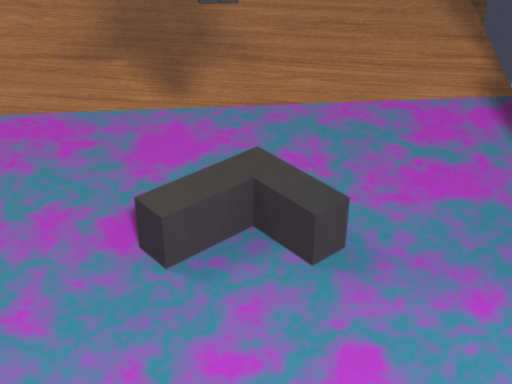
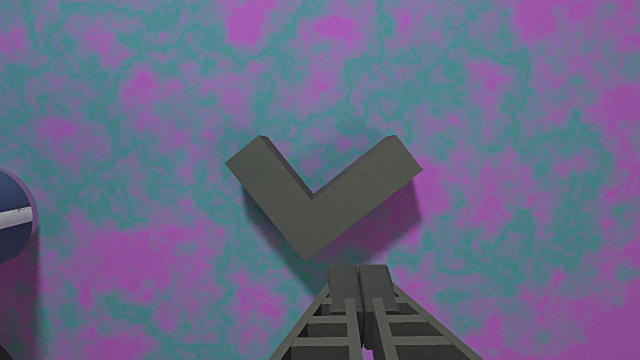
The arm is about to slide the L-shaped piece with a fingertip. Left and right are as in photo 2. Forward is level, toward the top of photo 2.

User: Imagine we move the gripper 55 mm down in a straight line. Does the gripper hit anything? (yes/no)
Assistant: no
